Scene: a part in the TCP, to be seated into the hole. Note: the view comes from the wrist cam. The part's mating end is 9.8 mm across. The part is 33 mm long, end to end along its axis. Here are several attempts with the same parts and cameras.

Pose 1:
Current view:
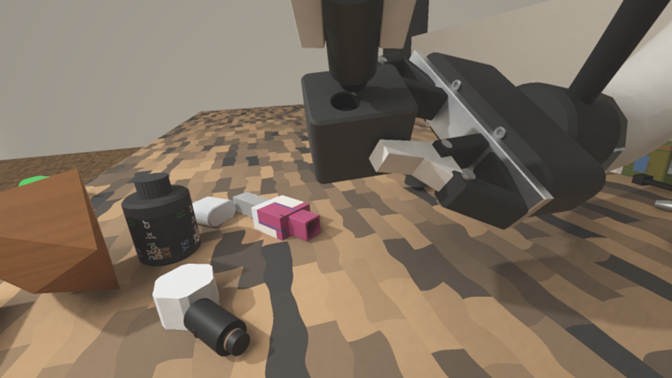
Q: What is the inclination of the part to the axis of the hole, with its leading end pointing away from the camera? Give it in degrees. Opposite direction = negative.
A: 13
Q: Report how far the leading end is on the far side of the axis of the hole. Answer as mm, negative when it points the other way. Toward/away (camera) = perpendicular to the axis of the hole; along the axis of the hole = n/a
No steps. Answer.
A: 5.8
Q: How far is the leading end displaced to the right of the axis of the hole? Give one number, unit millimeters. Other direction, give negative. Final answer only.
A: 2.4
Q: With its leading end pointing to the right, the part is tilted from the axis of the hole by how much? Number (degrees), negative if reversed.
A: 2
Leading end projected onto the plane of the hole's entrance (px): [353, 90]
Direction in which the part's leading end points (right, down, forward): [0.06, 0.42, 0.91]
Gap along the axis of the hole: 3.6 mm

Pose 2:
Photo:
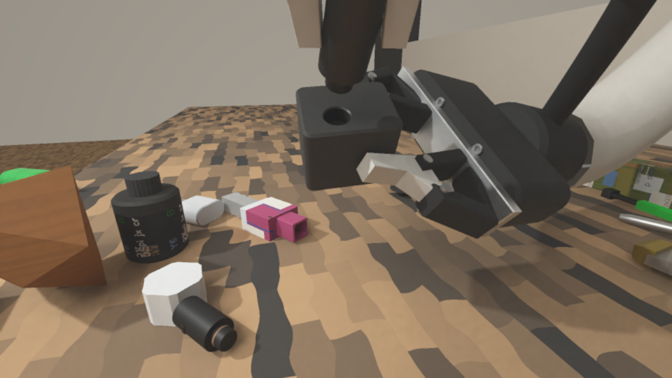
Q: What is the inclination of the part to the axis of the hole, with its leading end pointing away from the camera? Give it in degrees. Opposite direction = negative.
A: 8
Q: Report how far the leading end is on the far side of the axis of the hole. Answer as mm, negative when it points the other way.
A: 1.4
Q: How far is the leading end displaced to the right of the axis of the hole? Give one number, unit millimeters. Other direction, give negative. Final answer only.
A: 0.1
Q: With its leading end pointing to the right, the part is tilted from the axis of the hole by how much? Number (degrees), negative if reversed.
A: -7
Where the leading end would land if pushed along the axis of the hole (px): [337, 113]
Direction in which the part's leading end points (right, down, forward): [-0.16, 0.50, 0.85]
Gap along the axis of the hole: 12.3 mm

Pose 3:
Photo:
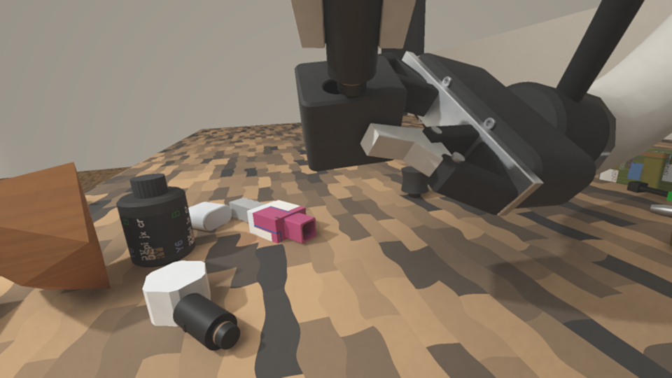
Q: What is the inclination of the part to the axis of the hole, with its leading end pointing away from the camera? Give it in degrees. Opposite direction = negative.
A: 4
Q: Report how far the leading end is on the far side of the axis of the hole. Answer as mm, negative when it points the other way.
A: -4.8
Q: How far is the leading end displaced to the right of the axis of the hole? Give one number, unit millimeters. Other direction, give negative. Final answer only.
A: 5.0
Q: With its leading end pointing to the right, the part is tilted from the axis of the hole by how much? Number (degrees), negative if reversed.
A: 1
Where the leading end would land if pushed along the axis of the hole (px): [351, 93]
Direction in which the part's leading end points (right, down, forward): [0.03, 0.62, 0.78]
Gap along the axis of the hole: 1.8 mm

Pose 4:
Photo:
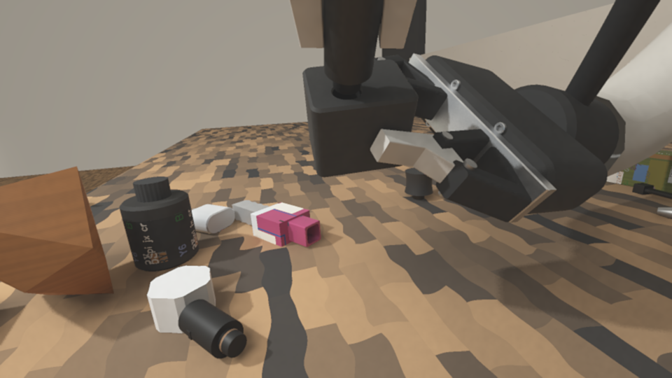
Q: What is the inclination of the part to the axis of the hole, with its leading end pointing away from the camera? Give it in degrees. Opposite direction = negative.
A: 9
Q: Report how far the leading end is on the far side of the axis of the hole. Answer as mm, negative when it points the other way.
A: 0.0
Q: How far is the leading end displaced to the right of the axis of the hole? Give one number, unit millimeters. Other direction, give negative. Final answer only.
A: 0.0
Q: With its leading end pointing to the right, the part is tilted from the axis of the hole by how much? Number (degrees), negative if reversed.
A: -3
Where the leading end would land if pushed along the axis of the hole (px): [346, 91]
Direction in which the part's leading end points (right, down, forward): [-0.04, 0.54, 0.84]
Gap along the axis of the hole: 2.0 mm
